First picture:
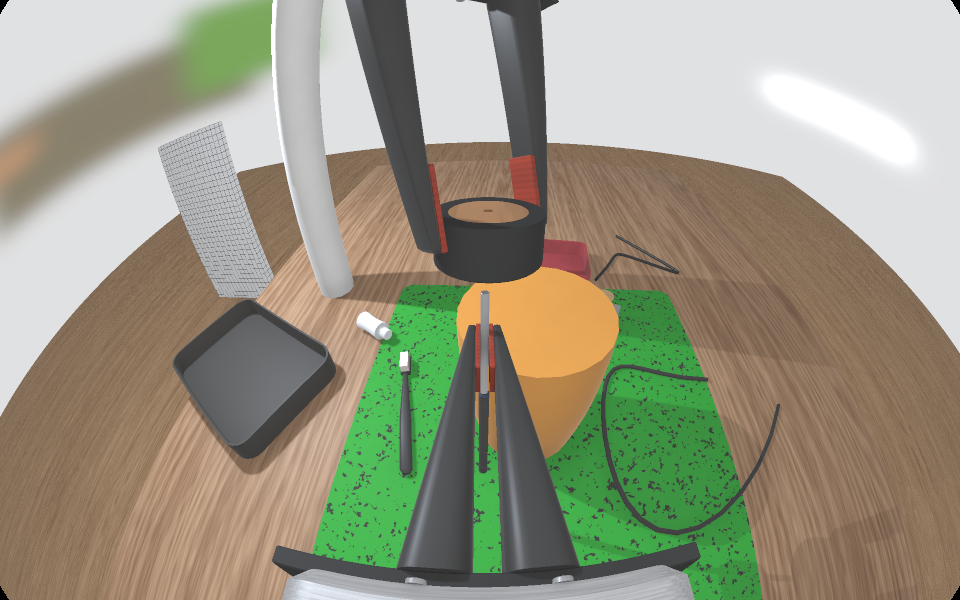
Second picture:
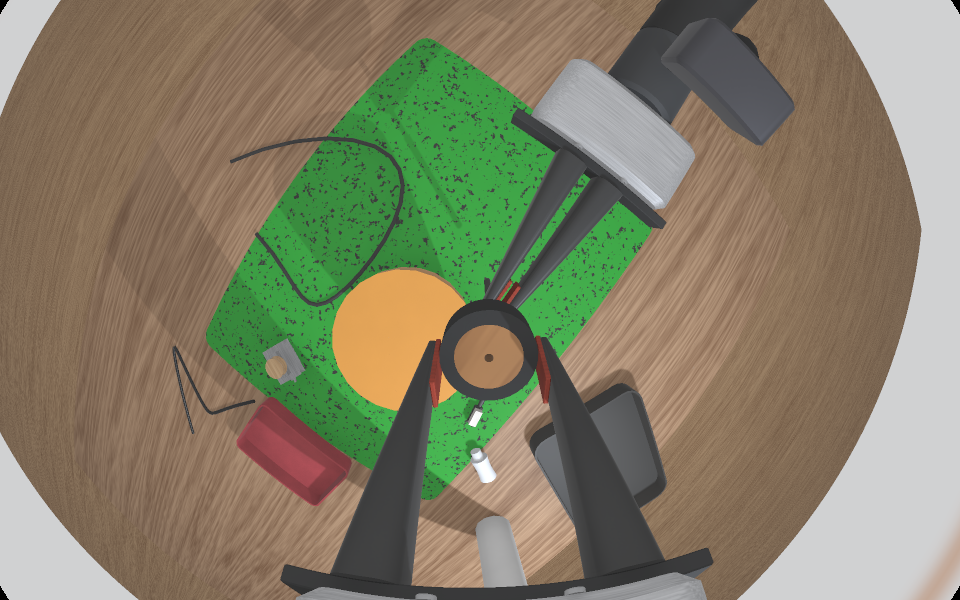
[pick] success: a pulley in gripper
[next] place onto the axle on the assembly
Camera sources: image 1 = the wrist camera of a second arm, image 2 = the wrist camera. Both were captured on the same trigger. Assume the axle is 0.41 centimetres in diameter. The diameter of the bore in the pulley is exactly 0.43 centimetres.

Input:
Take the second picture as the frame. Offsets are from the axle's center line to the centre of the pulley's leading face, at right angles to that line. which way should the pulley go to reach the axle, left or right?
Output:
right
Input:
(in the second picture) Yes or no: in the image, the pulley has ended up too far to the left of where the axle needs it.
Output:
Yes
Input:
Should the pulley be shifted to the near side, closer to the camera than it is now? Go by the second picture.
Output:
Yes
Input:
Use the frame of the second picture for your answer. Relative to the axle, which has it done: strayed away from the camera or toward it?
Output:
away
